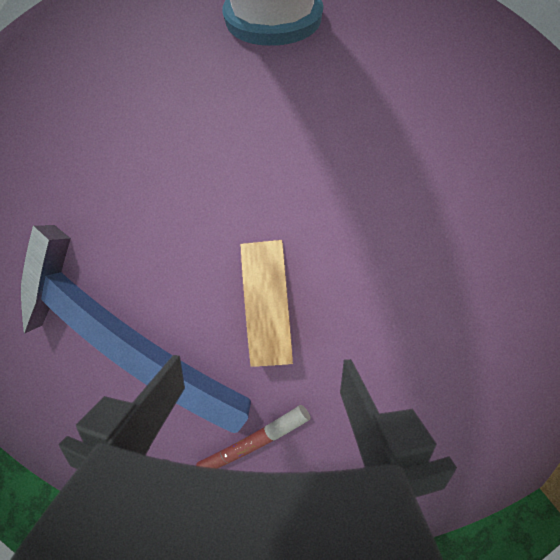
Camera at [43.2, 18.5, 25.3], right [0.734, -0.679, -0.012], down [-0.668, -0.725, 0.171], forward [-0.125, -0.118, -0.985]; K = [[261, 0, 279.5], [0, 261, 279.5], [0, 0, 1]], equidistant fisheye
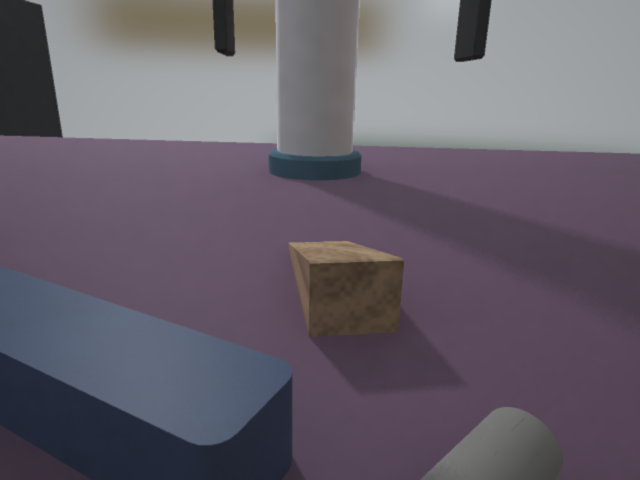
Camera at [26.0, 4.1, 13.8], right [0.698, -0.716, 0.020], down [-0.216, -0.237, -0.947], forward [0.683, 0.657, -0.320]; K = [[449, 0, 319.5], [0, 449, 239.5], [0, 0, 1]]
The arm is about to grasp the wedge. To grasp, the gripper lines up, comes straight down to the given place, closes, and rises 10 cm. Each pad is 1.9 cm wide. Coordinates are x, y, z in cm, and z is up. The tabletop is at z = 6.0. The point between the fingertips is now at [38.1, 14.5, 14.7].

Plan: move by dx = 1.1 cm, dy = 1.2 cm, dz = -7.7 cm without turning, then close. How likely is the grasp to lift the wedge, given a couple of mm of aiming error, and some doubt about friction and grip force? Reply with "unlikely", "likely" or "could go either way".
likely

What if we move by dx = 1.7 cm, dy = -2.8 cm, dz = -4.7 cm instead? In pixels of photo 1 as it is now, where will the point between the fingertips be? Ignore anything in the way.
[316, 350]

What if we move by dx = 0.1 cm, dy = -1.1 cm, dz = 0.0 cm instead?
[278, 390]

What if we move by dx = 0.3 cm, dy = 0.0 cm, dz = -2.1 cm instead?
[267, 353]

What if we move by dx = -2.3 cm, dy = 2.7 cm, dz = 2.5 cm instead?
[167, 393]

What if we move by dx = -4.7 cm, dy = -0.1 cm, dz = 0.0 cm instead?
[200, 423]

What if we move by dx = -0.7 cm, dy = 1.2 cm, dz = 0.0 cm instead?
[232, 367]

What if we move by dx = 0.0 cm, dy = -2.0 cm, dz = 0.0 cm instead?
[288, 401]
